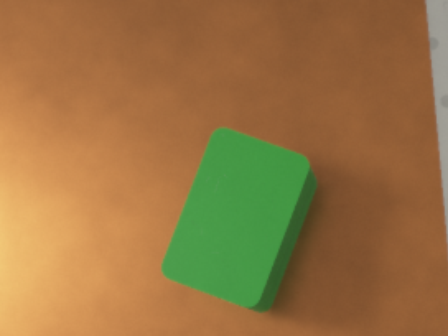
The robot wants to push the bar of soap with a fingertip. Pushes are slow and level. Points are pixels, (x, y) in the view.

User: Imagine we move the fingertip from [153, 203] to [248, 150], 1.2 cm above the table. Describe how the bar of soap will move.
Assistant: It slides, and turns clockwise by about 25° (seen from above).
